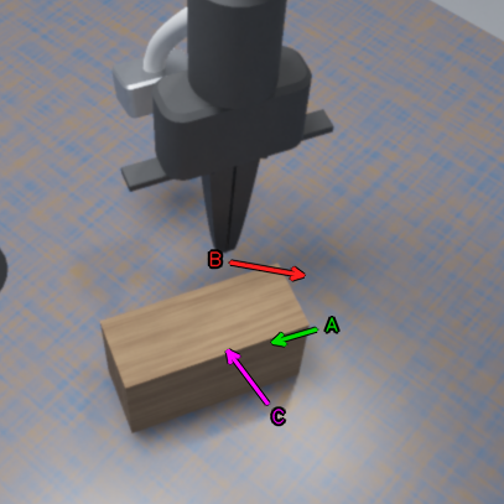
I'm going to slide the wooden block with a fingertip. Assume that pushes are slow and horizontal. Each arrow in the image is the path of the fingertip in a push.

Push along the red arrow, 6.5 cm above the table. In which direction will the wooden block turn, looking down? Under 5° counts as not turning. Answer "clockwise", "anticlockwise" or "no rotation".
clockwise
